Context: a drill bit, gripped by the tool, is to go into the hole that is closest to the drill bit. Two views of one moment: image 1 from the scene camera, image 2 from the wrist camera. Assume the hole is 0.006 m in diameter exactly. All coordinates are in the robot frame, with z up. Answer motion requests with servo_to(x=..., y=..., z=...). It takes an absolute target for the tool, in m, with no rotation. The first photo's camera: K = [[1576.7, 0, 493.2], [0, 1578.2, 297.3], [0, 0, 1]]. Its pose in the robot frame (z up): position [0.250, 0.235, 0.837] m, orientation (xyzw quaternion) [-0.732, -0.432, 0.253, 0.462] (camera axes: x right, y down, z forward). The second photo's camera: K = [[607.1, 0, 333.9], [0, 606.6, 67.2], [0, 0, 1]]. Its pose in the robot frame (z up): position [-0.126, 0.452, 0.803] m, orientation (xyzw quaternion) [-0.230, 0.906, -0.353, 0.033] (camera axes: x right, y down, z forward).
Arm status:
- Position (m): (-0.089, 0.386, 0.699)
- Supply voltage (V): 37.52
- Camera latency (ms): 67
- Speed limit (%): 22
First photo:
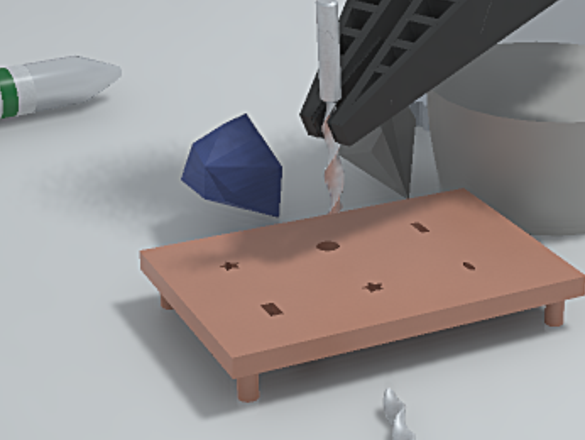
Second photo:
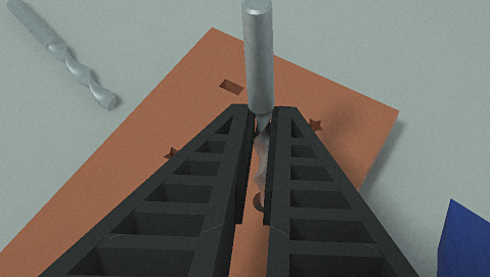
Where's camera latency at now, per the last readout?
67 ms

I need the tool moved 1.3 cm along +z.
servo_to(x=-0.089, y=0.386, z=0.712)
